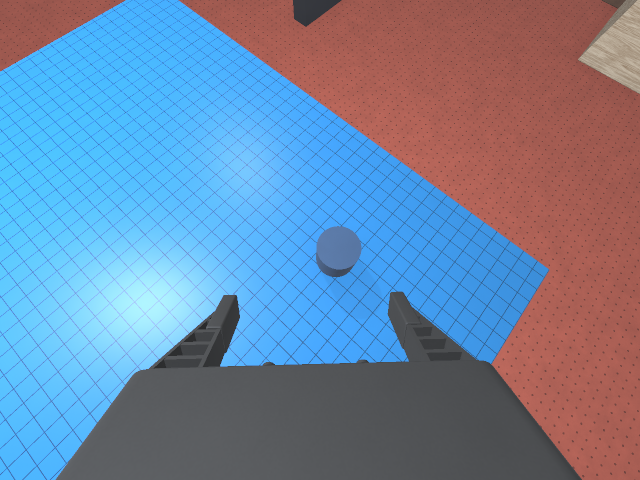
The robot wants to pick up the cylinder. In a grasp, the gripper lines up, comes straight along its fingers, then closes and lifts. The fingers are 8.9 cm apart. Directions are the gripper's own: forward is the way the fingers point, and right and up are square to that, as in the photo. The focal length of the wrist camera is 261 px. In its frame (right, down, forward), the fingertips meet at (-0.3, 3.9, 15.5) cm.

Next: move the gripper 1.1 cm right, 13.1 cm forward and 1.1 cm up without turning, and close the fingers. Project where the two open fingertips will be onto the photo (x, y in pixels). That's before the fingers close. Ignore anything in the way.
(280, 219) and (365, 218)

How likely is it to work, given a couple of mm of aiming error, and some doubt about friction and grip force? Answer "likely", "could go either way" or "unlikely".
unlikely
